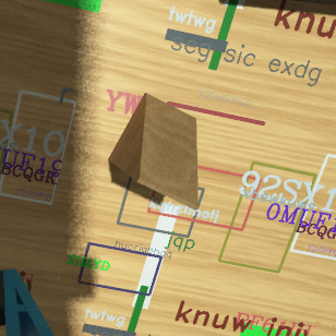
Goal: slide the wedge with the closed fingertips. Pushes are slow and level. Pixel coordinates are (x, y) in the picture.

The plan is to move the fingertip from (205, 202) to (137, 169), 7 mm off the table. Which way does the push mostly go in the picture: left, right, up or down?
left

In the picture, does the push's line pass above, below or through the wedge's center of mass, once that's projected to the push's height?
Below it

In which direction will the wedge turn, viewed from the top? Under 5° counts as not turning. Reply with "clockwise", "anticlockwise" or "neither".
clockwise
